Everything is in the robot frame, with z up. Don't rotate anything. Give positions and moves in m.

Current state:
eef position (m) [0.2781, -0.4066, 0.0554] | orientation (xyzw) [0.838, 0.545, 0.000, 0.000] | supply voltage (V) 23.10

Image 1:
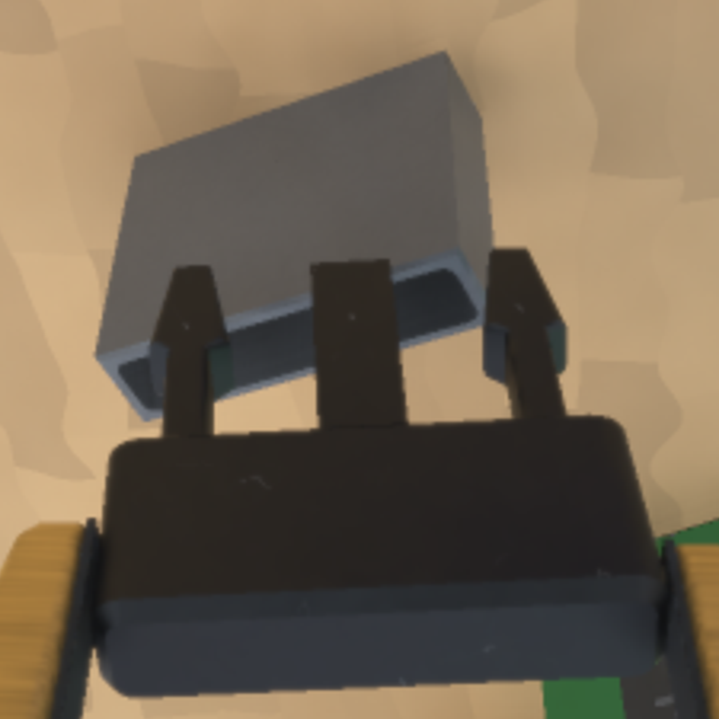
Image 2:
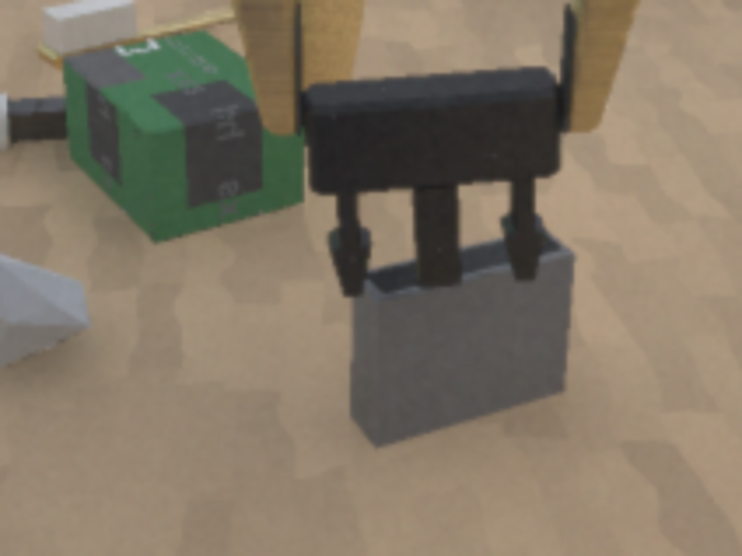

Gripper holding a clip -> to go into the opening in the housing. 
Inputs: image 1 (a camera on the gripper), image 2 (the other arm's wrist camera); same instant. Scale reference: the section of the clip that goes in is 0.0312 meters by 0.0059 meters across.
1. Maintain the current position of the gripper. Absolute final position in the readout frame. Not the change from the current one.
[0.2781, -0.4066, 0.0554]
